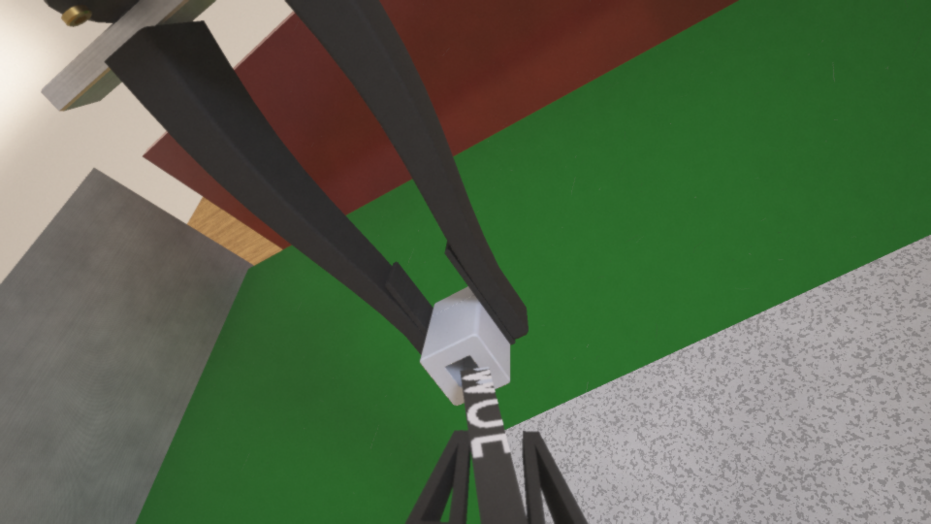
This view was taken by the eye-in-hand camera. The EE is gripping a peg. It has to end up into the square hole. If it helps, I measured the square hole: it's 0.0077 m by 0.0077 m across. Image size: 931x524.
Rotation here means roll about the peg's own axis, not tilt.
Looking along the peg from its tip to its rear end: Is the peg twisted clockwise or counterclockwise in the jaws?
clockwise

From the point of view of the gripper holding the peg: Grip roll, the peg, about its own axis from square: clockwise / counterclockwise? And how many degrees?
counterclockwise, 6°
